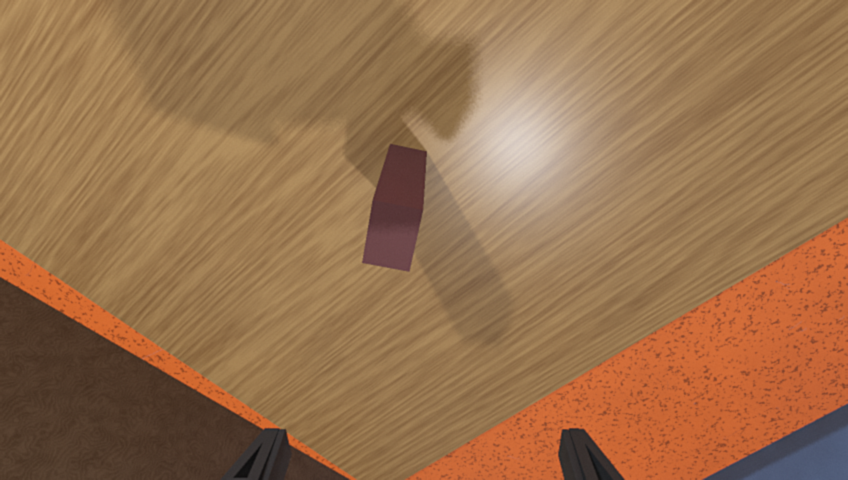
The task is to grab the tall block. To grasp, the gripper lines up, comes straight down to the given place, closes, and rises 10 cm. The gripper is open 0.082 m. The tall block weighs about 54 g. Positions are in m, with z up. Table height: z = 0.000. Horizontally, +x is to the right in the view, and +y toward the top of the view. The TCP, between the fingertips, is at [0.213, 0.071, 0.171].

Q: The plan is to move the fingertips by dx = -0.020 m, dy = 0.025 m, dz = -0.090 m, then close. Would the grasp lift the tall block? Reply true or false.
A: true

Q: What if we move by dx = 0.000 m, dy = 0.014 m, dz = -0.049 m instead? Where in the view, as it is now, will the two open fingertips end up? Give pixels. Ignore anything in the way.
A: [320, 309] and [534, 307]

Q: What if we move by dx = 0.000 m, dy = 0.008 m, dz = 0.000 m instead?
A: [285, 422] and [562, 422]

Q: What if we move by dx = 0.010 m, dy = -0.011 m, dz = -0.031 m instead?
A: [342, 393] and [563, 393]

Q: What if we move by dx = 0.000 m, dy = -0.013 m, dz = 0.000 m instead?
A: [294, 468] and [553, 469]

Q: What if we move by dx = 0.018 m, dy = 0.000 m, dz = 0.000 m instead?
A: [349, 442] and [620, 442]
